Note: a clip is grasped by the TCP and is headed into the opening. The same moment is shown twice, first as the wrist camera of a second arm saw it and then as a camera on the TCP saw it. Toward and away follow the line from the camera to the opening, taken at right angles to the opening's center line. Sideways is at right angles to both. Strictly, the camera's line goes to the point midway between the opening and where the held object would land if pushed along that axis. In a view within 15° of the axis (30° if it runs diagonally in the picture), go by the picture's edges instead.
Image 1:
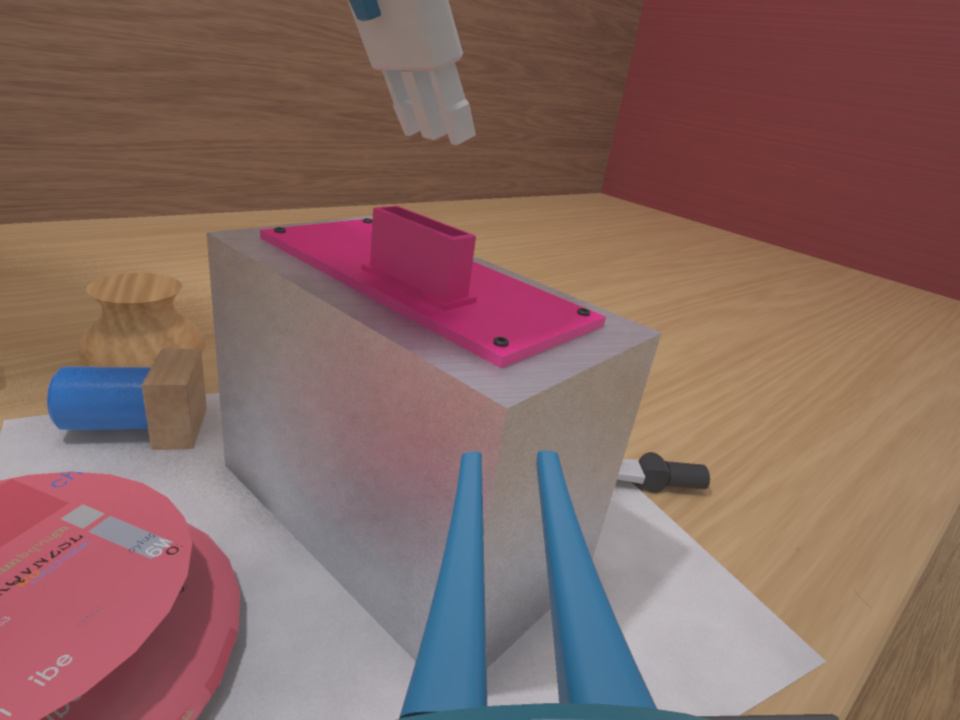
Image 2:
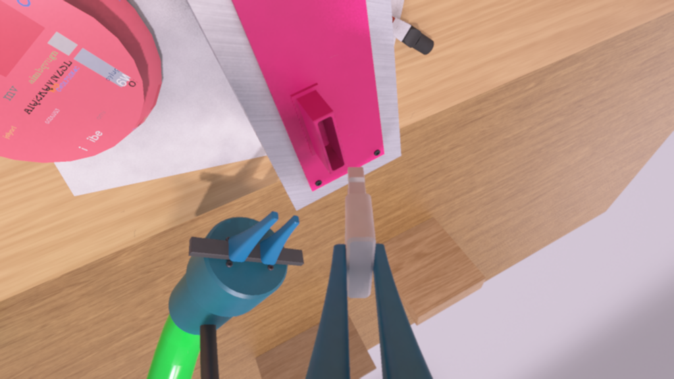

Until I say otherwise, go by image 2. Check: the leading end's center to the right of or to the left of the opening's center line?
Left
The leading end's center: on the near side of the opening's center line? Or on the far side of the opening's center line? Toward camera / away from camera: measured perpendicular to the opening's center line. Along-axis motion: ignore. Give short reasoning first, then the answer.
Image 2: leading end at (354, 193), opening at (332, 145)
Image 1: leading end at (438, 134), opening at (422, 220)
Let g be the gap along the axis, d the offset away from image 2's camera, and s the offset to the right in image 2
s ≈ -4.4 mm
In image 2 it looks 23.0 mm out along the axis: 0.72 g + 0.69 d + 0.01 s = 23.0
In image 1 it looks 24.3 mm out along the axis: 0.97 g - 0.13 d + 0.2 s = 24.3
Solving: g = 26.7 mm, d = 5.5 mm
Answer: Far side
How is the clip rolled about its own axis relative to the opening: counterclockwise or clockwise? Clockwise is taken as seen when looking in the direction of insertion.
Clockwise
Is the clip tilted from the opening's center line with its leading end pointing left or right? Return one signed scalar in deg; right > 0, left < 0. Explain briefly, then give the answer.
Leading end at (354, 193)
30 mm back along its center line: (358, 246)
If it were straight, that would be at (390, 243)
The difference has a component of 27.3 px left
At about 2.55 px/mm, that's 27.3 / 2.55 = 10.7 mm
Its back end leans asin(10.7 / 30) = 21° that way, so its leading end points right
Answer: 21
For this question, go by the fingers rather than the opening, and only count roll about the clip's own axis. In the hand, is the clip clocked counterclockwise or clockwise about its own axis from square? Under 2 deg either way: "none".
none
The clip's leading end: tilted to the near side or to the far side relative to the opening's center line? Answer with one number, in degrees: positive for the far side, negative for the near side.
16
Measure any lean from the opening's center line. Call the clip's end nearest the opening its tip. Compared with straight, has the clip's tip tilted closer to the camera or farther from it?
Farther from the camera.
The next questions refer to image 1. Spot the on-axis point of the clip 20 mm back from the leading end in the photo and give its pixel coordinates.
(414, 60)
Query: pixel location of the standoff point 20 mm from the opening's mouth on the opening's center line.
(428, 154)
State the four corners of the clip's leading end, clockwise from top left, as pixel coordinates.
(404, 135), (422, 126), (476, 134), (456, 145)
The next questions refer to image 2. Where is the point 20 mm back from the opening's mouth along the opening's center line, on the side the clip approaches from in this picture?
(351, 171)
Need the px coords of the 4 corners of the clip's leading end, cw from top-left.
(347, 167), (363, 166), (360, 215), (347, 216)
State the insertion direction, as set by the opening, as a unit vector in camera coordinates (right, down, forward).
[-0.45, -0.66, 0.60]
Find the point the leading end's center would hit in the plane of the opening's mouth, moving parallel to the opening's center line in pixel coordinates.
(329, 157)
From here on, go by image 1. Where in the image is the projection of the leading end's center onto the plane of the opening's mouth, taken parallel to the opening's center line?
(429, 226)
